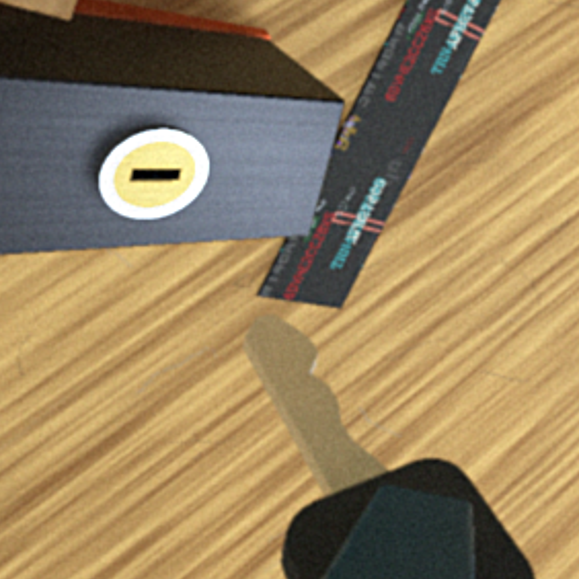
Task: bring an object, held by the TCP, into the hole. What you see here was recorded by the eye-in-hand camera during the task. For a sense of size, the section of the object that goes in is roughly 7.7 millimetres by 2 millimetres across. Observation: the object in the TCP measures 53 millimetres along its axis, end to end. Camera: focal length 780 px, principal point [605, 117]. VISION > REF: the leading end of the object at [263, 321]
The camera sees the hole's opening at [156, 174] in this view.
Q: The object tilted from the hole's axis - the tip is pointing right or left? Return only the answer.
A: Right

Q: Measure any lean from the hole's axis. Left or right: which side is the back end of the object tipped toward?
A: Left

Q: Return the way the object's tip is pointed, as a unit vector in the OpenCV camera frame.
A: [-0.64, -0.47, 0.61]

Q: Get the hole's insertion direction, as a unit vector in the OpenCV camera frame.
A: [-0.68, -0.39, 0.62]

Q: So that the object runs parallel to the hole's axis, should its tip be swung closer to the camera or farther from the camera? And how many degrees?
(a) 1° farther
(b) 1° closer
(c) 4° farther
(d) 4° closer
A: c

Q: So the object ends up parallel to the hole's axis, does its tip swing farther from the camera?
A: Yes

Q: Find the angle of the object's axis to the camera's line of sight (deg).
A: 47°

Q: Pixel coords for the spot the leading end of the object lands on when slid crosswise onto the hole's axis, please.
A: [264, 320]

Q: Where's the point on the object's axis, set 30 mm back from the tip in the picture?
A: [361, 483]

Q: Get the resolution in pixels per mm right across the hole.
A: 6.4

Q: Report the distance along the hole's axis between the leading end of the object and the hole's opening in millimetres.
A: 47.1 mm

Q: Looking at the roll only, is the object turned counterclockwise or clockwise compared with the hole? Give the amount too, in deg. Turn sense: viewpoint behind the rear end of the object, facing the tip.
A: Counterclockwise, 6°

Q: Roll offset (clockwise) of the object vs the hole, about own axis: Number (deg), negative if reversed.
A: -6

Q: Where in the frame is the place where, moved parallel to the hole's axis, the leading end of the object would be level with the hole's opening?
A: [156, 175]

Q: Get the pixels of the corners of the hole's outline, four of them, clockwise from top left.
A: [131, 168], [182, 168], [179, 181], [129, 181]

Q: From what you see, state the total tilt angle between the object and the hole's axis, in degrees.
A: 5°
